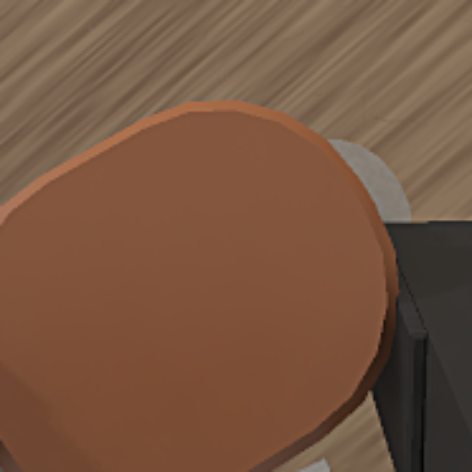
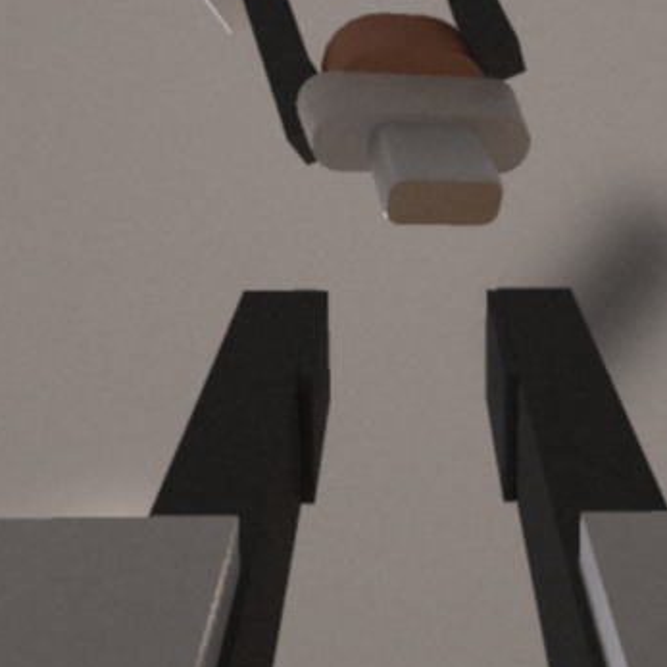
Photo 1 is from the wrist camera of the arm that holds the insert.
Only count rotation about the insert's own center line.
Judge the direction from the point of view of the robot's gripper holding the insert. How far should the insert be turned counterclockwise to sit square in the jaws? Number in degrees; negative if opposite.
-29

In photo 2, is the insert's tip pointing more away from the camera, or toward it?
toward

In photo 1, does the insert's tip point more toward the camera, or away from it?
away
